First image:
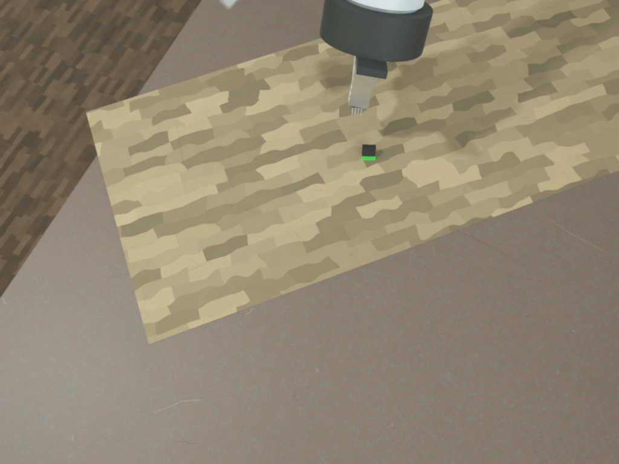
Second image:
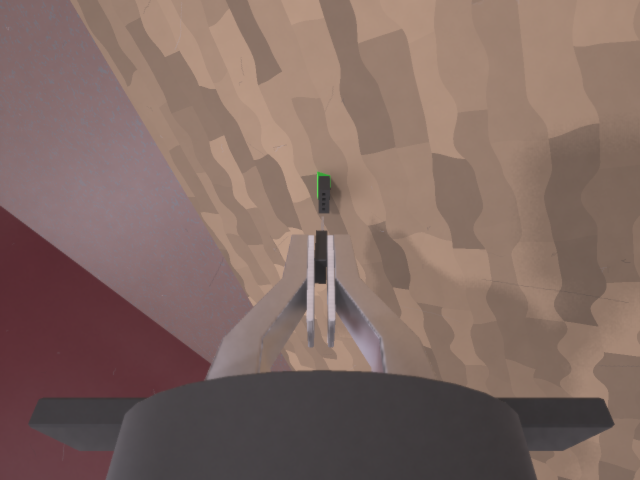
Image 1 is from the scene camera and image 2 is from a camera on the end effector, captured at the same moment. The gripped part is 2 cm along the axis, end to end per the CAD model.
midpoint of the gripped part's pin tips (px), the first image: [356, 114]
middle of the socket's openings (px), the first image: [369, 145]
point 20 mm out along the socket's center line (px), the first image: [370, 125]
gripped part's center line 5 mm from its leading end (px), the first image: [357, 109]
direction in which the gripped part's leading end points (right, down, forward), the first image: [-0.05, 0.78, 0.63]
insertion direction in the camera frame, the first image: [0.00, 0.80, 0.60]
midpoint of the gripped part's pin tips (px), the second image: [322, 225]
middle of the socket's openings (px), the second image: [324, 201]
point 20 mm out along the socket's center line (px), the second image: [323, 234]
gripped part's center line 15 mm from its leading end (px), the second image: [320, 259]
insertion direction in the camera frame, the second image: [0.01, -0.68, 0.74]
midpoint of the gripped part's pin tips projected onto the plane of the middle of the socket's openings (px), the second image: [323, 175]
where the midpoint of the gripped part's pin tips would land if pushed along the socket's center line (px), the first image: [354, 145]
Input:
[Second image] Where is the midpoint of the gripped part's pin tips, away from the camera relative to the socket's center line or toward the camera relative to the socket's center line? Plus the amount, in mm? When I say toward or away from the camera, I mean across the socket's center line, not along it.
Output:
13.0 mm toward
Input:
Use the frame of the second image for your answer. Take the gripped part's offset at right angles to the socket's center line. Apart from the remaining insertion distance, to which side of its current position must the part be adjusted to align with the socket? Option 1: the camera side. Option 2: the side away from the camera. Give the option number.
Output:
2
